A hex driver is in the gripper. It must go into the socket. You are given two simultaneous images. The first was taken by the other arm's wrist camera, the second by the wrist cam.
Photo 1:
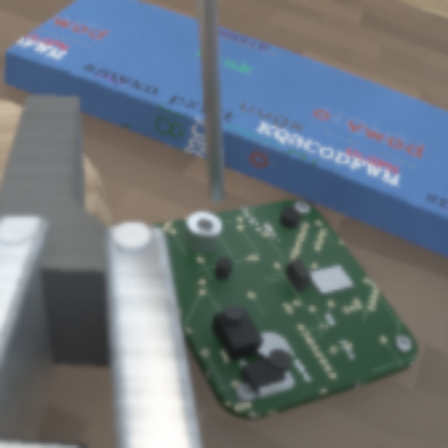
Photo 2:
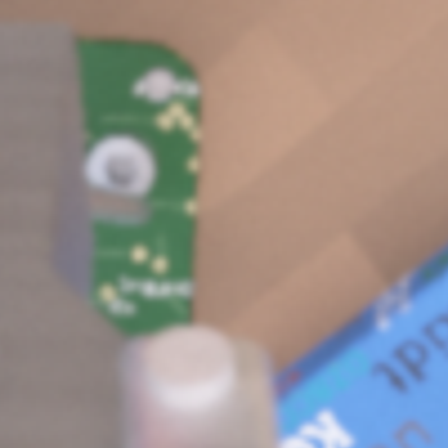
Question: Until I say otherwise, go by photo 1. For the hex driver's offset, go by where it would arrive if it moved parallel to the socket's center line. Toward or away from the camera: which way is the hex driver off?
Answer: Away from the camera
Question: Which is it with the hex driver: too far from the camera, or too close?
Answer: Too far from the camera, 5 mm.
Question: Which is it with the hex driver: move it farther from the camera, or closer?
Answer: Move it closer to the camera, 5 mm.
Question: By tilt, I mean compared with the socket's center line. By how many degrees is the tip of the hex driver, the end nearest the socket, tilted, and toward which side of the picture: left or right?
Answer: 10° to the right
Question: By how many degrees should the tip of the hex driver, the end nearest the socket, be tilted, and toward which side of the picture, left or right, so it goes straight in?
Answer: 10° to the left
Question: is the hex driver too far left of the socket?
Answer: no
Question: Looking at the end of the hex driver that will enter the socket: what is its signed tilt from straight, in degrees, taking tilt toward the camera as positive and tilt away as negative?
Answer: -12°
